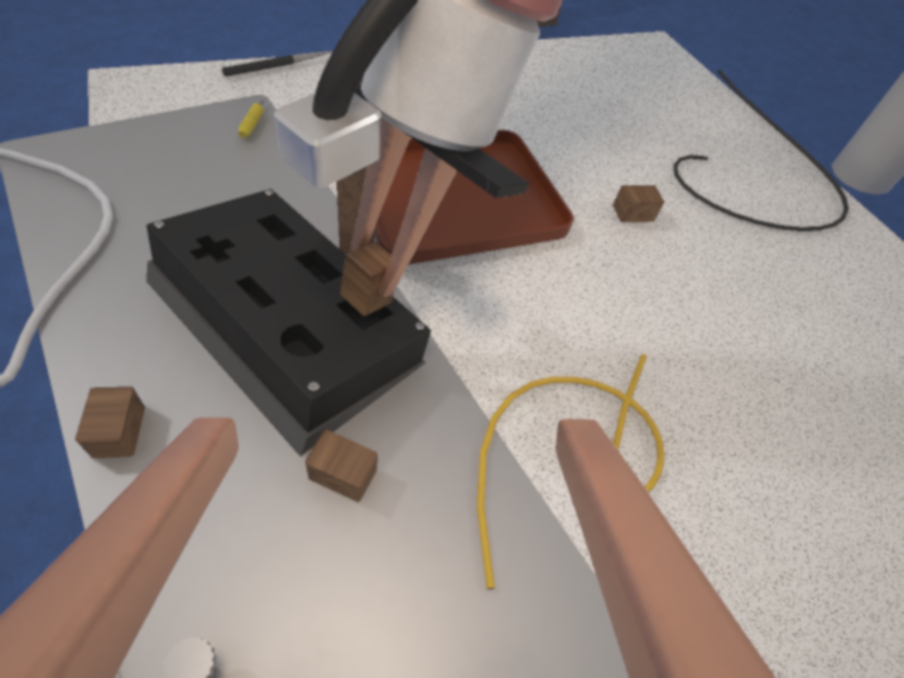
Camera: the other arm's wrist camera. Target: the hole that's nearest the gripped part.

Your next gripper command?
It's lined up and straight, so push it straight in.
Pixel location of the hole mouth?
(365, 309)
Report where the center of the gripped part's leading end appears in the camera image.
(366, 299)
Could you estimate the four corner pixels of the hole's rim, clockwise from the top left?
(336, 304), (367, 289), (393, 313), (362, 329)
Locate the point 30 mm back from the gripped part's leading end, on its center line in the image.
(373, 259)
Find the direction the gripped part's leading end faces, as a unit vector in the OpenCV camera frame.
[-0.23, 0.67, 0.70]
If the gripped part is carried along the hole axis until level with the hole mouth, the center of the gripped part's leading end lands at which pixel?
(364, 309)
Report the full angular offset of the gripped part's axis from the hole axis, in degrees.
0 deg
